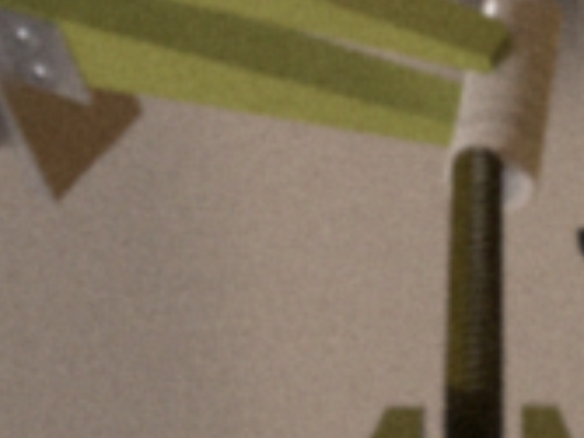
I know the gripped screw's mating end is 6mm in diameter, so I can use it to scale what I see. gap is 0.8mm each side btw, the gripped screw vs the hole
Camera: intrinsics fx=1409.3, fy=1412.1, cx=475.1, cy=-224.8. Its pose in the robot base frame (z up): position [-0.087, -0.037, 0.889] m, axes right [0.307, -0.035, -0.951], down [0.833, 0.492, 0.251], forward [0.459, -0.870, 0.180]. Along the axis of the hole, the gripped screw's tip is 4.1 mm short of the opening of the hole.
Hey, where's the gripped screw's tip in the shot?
(477,161)

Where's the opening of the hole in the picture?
(491,183)

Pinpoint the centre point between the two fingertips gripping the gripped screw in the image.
(473,433)

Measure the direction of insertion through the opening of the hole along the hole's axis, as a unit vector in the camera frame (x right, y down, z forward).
[0.15, -0.53, 0.83]

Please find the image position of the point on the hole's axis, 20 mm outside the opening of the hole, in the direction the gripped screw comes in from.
(464,329)

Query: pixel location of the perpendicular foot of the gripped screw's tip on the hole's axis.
(486,210)

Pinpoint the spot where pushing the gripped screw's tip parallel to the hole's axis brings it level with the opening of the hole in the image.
(482,134)

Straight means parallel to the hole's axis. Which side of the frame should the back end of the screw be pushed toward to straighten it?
Left

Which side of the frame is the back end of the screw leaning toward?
Right

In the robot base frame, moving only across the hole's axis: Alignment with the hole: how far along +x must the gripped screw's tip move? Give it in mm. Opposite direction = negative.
8

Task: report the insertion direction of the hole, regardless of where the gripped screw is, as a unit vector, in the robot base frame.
[-0.02, -0.99, -0.13]

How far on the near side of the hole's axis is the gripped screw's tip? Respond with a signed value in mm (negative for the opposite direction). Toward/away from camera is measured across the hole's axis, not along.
8

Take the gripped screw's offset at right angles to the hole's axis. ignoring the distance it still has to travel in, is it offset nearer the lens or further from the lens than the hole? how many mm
nearer the lens, 8 mm

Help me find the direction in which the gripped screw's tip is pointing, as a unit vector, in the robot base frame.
[-0.07, -1.00, 0.00]

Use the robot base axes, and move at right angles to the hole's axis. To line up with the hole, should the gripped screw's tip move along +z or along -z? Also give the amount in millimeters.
2 mm +z

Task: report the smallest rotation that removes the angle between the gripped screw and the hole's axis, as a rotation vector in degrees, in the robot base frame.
[7, -1, 3]

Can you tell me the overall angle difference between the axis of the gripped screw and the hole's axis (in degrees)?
8

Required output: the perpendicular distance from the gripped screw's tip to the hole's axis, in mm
8
